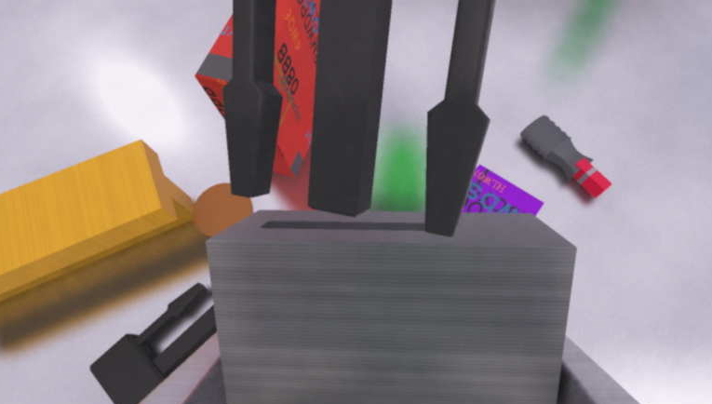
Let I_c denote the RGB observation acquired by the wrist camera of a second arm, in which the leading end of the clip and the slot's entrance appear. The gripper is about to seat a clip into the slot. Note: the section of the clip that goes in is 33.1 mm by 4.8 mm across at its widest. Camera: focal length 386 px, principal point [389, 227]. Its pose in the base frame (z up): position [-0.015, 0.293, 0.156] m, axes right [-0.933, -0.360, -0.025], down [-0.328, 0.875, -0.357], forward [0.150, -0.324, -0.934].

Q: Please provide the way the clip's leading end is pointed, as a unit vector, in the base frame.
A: [-0.17, 0.79, -0.58]

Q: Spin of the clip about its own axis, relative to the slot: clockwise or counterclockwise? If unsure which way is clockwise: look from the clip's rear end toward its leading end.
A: clockwise

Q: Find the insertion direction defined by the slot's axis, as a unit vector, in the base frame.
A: [-0.28, 0.76, -0.59]

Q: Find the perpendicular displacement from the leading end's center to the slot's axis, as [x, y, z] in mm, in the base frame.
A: [4.9, -11.1, -16.7]

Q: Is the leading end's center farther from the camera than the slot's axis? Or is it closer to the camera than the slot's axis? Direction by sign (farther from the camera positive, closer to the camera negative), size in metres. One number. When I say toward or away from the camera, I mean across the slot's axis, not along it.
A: -0.0206

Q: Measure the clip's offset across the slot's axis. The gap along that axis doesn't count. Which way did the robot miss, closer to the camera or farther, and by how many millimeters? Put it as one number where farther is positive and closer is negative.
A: -20.6 mm

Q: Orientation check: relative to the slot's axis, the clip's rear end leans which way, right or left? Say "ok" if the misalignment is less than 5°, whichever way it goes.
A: right

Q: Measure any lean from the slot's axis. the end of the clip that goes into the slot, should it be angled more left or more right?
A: right

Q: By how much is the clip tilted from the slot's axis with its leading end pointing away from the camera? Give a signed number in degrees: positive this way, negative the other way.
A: 1

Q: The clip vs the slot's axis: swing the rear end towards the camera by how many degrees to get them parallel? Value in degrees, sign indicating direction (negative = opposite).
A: -1

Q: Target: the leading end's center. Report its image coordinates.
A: [339, 210]

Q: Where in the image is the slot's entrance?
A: [353, 225]

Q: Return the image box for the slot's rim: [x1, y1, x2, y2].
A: [258, 220, 447, 231]

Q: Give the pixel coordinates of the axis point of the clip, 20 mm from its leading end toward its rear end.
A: [353, 40]

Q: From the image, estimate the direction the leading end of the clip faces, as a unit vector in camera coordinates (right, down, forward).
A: [-0.12, 0.96, 0.26]

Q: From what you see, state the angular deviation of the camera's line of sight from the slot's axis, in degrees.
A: 75°

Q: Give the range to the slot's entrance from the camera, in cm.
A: 7.2 cm

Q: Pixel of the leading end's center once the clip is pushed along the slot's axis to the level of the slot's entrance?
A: [341, 265]

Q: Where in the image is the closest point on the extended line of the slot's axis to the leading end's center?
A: [353, 185]
